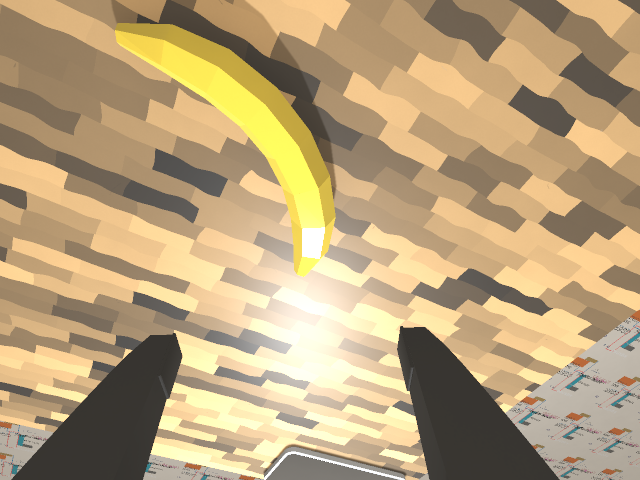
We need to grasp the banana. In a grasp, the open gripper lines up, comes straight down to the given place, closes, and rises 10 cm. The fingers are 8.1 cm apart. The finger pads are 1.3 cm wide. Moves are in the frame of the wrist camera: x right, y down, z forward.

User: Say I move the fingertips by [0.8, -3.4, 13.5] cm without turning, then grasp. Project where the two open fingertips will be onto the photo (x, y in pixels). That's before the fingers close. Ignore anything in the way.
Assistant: [257, 246] and [372, 243]

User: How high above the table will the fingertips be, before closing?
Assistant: 0.6 cm

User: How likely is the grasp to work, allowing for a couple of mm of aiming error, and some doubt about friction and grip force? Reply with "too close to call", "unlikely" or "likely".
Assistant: likely

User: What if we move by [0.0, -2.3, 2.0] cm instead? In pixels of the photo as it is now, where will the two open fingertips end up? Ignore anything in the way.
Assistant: [195, 277] and [389, 271]

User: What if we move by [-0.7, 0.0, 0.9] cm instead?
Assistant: [169, 338] and [376, 332]

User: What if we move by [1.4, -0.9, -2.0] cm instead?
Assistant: [202, 333] and [455, 326]

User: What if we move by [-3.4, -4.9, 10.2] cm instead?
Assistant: [182, 223] and [312, 219]

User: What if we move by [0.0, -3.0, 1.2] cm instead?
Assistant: [189, 261] and [392, 255]

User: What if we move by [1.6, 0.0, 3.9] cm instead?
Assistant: [242, 322] and [415, 317]

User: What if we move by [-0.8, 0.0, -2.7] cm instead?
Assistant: [120, 368] and [389, 359]
